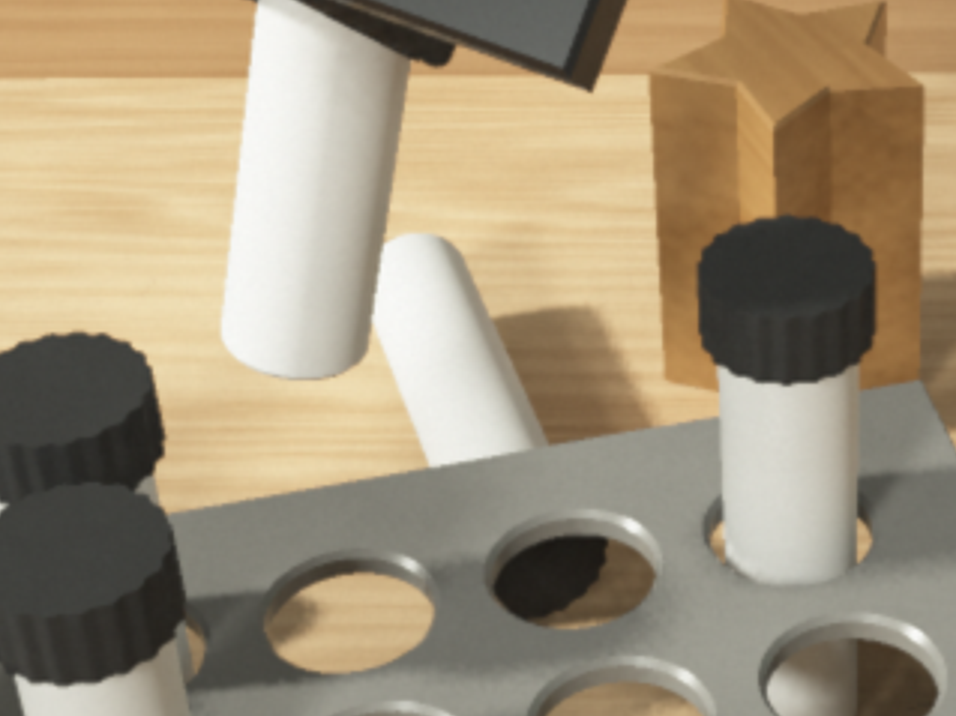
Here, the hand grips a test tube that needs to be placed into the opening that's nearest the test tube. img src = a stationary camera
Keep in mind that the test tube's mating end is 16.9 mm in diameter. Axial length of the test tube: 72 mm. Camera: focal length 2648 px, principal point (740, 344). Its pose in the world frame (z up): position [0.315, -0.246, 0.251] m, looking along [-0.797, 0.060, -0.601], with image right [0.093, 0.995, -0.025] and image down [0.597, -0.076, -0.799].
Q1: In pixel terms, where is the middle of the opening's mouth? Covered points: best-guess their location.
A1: (349, 608)
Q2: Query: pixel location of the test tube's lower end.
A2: (294, 343)
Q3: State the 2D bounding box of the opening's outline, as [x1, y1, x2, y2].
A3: [264, 553, 433, 667]
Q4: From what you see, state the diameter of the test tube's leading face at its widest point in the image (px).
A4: 133 px
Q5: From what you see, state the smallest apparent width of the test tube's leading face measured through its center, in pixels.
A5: 71 px
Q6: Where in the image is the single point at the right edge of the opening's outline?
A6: (432, 594)
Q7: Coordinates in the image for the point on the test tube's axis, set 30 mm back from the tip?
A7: (324, 115)
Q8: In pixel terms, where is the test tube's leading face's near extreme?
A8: (300, 380)
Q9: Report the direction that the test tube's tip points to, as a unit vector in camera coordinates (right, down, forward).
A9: [-0.20, 0.83, 0.52]
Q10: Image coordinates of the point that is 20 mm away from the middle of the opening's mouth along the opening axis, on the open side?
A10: (329, 483)
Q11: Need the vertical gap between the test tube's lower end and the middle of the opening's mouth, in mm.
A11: 37 mm
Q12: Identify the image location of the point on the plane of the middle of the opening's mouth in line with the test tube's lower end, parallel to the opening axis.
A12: (332, 585)
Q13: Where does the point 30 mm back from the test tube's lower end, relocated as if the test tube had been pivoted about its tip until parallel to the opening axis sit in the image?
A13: (259, 122)
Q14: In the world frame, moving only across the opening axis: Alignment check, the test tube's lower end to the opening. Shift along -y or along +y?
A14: +y
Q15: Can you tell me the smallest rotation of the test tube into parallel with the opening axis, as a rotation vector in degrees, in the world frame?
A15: [13, 4, 0]
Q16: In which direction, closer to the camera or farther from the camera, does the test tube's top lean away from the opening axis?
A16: farther
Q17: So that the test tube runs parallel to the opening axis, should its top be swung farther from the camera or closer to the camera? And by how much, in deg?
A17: closer, 2°
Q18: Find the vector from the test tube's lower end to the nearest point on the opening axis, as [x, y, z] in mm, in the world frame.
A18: [4.5, 2.1, 0.0]
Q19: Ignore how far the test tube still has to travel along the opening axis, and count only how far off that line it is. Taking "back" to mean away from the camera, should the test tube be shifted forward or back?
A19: forward
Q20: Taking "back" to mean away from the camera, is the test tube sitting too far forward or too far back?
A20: too far back
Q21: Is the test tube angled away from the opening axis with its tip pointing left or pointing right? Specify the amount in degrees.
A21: left, 14°
